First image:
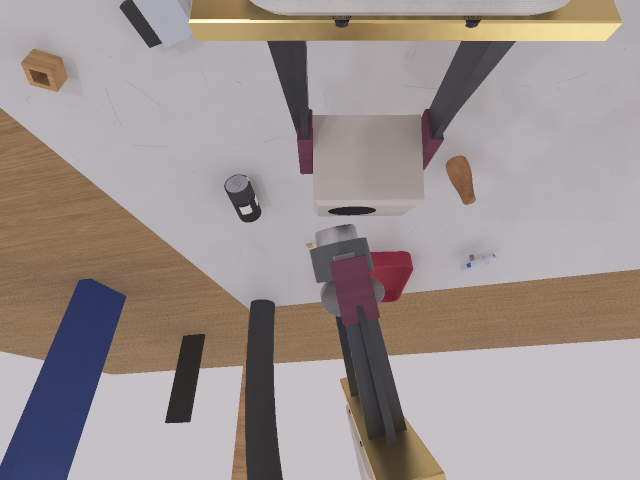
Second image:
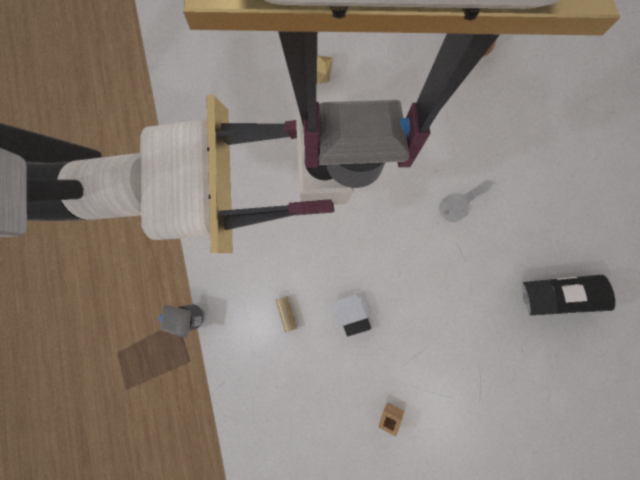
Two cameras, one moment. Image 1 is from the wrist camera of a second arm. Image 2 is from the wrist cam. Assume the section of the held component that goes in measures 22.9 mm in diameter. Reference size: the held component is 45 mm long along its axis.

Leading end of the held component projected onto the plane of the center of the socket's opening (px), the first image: (334, 216)
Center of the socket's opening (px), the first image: (351, 211)
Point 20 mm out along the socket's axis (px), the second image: (326, 148)
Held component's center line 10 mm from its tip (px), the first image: (338, 246)
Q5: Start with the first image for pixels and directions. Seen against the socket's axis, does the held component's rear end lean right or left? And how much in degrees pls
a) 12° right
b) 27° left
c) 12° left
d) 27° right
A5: a
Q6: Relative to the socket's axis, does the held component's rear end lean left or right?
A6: Right
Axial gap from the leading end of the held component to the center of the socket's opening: 7.0 mm
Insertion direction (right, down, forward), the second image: [-0.04, 0.07, 1.00]
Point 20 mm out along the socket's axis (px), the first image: (352, 251)
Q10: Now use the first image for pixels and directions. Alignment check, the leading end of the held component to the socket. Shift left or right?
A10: Right
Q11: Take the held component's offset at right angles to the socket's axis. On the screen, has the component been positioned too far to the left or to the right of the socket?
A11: It has been positioned too far to the left.
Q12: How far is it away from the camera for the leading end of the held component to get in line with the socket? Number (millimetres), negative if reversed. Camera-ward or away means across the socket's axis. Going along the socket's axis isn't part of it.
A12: -14.9
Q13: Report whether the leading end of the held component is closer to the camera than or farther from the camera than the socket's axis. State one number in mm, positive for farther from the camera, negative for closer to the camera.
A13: 14.9
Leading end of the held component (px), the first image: (334, 229)
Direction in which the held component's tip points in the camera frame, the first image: [-0.22, -0.97, 0.09]
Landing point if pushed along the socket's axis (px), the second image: (350, 172)
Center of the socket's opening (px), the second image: (324, 160)
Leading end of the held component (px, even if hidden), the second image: (352, 169)
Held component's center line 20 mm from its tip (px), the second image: (357, 150)
